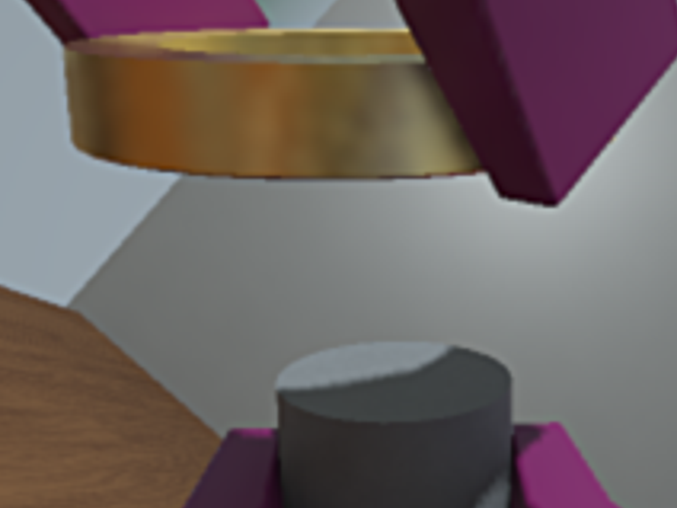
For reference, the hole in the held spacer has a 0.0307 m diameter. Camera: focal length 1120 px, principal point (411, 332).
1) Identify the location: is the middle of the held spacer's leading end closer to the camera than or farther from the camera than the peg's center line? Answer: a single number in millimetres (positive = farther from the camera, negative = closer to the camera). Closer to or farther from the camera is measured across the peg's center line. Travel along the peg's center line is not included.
-3.4

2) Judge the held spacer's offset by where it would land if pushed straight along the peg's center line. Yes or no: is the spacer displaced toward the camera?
Yes

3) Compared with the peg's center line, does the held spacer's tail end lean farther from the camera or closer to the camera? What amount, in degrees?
Closer, 0.3°

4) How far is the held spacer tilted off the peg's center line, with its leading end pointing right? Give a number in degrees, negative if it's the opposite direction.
-1.0
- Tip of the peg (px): (394, 377)
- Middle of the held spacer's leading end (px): (346, 134)
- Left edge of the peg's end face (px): (276, 381)
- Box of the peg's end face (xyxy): [277, 341, 511, 422]
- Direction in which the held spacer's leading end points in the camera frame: [0.00, 0.95, 0.31]
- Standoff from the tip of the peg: 23.3 mm
